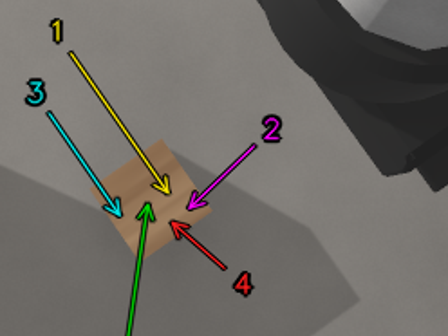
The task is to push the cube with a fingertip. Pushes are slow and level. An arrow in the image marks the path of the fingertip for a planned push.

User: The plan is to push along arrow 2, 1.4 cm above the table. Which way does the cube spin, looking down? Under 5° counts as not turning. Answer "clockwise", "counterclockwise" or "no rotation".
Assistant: clockwise
